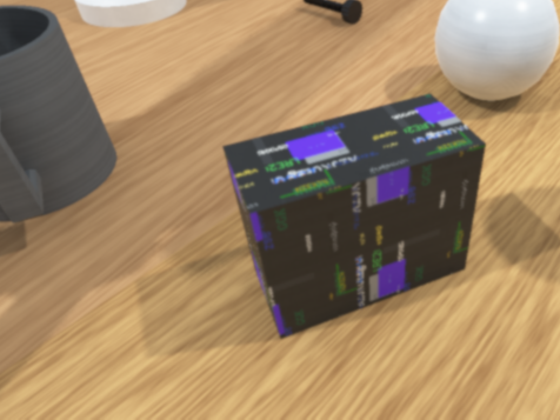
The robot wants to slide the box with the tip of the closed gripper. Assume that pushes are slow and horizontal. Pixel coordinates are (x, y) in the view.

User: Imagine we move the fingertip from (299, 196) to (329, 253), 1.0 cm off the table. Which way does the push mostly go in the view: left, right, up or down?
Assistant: down

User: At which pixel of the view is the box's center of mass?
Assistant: (356, 214)

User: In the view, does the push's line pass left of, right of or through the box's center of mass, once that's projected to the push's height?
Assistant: Left of it

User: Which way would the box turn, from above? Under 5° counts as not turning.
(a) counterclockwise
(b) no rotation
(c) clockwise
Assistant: a
